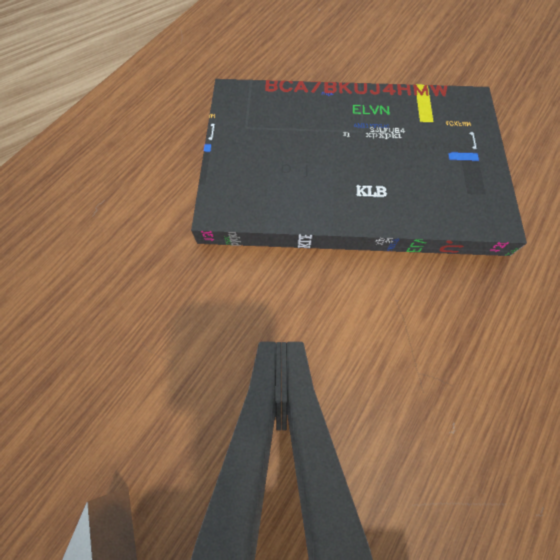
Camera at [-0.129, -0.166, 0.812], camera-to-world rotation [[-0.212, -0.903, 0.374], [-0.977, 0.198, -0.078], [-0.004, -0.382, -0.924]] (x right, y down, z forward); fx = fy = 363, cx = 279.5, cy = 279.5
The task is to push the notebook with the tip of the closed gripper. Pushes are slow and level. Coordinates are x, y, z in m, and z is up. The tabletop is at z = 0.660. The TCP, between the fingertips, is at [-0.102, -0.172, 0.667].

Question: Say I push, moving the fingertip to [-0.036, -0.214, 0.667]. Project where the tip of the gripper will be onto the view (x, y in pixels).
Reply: [338, 198]

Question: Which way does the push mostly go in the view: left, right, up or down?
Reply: up

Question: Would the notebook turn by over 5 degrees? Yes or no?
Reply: No

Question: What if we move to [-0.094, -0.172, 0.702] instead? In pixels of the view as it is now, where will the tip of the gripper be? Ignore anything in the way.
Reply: [275, 309]
